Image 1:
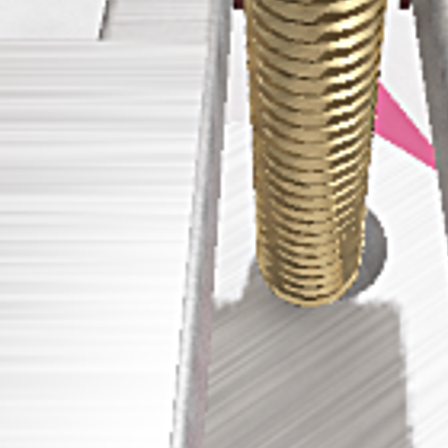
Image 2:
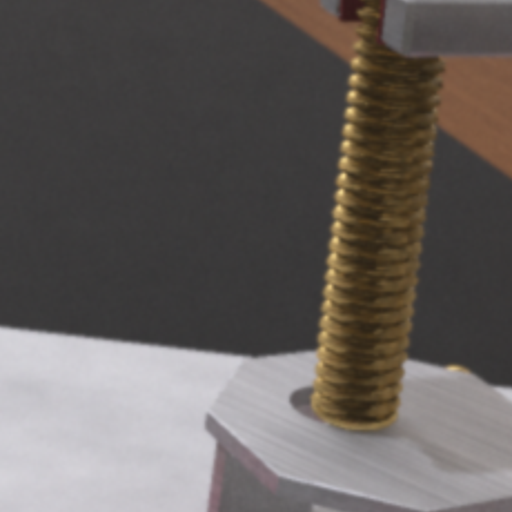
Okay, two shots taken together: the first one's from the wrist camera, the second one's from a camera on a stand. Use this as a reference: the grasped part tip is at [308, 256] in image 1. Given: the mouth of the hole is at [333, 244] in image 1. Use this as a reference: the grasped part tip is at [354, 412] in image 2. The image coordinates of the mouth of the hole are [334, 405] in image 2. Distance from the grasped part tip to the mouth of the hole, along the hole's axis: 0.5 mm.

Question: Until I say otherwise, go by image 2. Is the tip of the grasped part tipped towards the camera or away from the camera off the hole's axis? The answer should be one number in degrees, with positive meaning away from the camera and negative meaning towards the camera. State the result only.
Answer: 0.9

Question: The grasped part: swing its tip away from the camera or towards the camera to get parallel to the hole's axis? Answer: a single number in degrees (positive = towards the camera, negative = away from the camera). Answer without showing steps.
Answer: 0.9

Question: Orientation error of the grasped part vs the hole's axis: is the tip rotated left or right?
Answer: right

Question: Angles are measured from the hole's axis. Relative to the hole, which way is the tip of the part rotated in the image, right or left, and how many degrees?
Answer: Right, 1.8 degrees

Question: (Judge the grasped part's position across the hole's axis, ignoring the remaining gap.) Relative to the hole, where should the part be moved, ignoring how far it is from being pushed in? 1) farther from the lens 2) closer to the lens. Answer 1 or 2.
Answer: 1
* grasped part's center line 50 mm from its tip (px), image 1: [313, 93]
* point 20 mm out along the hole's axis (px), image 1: [337, 190]
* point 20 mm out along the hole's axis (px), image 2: [347, 322]
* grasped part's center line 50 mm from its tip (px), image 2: [381, 200]
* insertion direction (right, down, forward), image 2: [-0.12, 0.95, 0.29]
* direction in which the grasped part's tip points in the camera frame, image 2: [-0.09, 0.95, 0.30]
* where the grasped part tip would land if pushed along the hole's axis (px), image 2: [354, 414]
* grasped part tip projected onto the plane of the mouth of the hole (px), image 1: [308, 257]

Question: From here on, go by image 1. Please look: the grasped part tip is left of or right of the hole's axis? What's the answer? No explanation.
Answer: left

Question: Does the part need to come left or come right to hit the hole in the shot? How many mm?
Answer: Right, 5 mm
